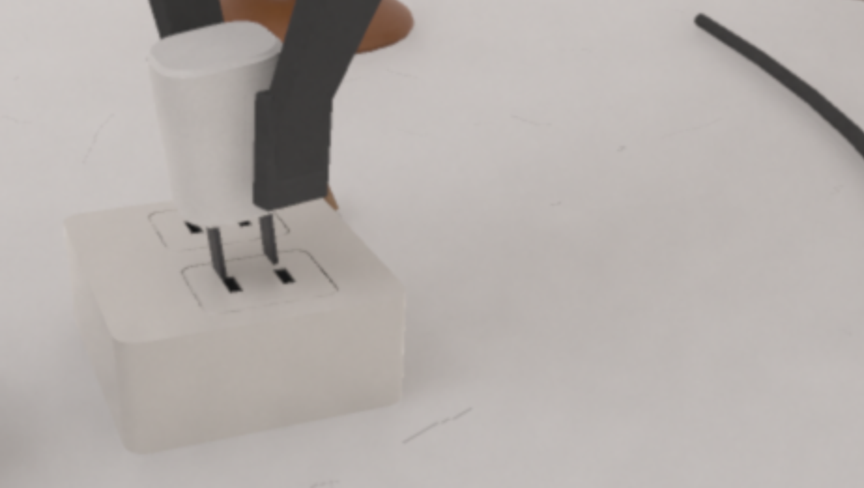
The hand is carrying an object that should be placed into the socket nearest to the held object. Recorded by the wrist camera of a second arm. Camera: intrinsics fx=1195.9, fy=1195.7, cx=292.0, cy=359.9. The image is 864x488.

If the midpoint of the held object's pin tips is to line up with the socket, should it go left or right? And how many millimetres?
2.7 mm right

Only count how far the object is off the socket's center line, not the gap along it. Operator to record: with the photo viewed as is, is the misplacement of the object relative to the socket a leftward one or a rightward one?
Leftward

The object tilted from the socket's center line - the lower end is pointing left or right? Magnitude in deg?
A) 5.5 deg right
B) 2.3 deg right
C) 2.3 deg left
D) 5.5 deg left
A

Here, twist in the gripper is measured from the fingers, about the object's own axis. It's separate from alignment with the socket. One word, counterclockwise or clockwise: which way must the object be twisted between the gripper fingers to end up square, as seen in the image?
counterclockwise

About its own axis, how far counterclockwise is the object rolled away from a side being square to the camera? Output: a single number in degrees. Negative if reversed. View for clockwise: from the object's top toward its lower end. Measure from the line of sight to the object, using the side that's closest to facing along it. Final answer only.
15.7

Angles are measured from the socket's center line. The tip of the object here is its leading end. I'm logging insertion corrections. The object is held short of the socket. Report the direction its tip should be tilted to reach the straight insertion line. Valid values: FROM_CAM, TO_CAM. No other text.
TO_CAM

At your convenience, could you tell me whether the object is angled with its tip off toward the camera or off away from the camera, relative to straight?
Away

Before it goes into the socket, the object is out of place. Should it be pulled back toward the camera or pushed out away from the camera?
Pulled back

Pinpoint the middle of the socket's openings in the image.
(258, 280)

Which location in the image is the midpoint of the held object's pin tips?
(246, 267)

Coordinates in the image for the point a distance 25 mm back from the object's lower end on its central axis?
(231, 170)

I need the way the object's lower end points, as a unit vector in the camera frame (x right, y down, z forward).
[0.10, 0.80, 0.59]

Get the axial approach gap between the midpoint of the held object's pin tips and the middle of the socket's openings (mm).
1.1

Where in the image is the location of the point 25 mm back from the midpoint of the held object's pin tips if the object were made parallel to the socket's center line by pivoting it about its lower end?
(242, 165)
